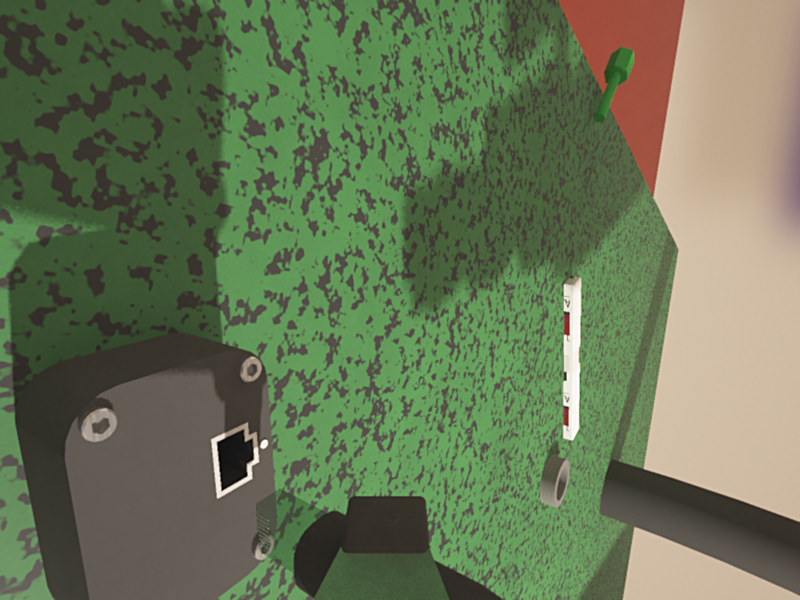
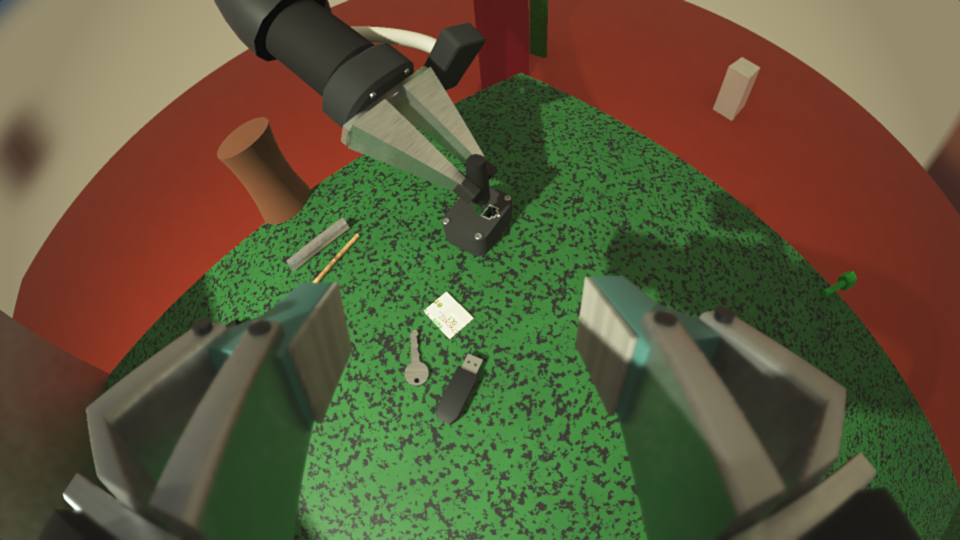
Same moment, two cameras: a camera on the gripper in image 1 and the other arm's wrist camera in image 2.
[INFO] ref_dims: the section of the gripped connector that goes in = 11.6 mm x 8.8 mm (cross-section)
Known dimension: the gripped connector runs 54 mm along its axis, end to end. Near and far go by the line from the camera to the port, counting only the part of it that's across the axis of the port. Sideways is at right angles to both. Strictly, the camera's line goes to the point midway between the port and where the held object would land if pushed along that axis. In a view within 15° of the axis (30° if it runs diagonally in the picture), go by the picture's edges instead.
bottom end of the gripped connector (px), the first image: [269, 519]
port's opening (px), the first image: [232, 459]
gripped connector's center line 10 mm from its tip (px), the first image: [301, 537]
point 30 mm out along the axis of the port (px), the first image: [330, 508]
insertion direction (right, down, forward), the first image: [-0.82, -0.13, 0.56]
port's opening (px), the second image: [489, 212]
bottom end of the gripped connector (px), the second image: [482, 211]
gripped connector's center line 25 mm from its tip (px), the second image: [479, 189]
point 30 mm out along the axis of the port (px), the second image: [487, 187]
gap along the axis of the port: 11.5 mm
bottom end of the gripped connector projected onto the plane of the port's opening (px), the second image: [483, 220]
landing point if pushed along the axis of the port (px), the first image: [236, 500]

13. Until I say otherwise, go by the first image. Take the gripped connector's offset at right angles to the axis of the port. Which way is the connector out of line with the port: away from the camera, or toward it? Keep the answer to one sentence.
It is out of line away from the camera.

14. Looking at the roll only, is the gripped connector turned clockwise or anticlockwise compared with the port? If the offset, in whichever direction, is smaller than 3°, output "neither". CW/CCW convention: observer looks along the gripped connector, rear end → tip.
neither

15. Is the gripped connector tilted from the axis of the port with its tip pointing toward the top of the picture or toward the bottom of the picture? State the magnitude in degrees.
0°
